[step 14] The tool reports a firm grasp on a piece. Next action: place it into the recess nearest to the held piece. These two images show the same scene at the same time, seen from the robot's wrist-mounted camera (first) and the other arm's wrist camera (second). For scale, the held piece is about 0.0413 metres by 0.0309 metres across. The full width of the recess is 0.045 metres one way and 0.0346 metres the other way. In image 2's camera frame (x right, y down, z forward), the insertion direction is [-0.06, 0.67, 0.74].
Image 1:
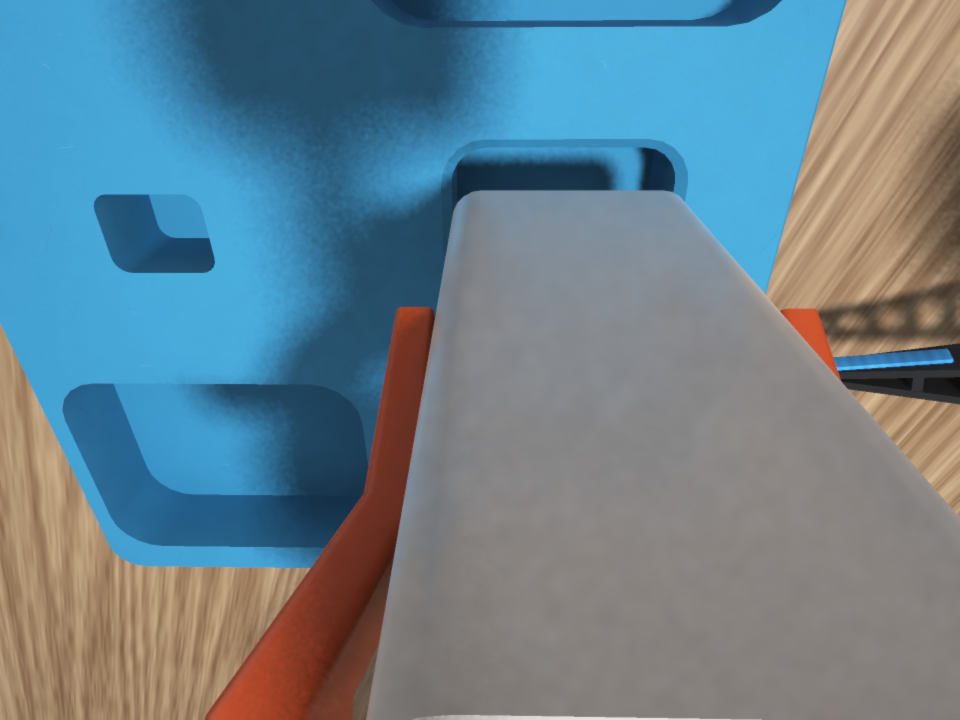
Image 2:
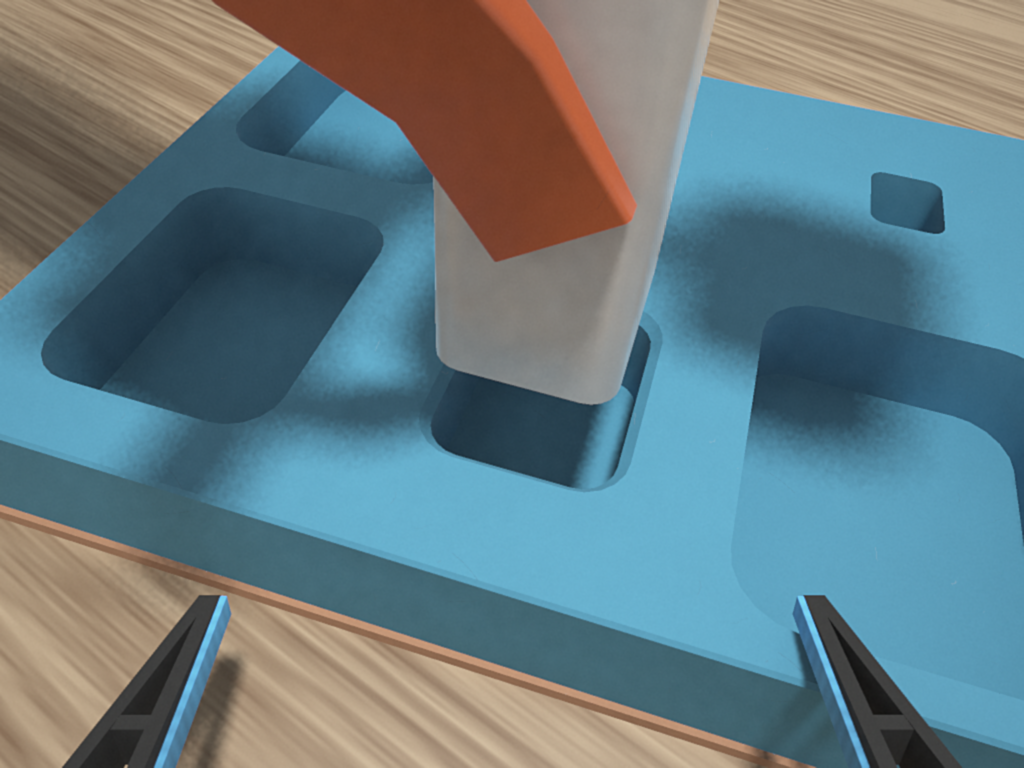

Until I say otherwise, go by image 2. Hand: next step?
It's lined up and straight, so guide it straight in.
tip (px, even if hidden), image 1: (565, 271)
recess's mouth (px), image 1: (560, 235)
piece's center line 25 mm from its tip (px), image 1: (581, 339)
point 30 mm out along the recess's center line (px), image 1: (577, 300)
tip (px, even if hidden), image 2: (551, 306)
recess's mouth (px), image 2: (547, 373)
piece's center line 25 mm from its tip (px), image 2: (566, 186)
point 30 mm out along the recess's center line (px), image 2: (564, 248)
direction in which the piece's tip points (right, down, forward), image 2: [-0.06, 0.67, 0.74]
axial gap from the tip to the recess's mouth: 16.3 mm
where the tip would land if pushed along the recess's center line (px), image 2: (543, 370)
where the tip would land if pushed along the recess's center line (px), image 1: (557, 239)

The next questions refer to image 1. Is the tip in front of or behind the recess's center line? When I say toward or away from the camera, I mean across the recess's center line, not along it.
behind

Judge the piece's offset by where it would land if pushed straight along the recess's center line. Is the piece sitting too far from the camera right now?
Yes
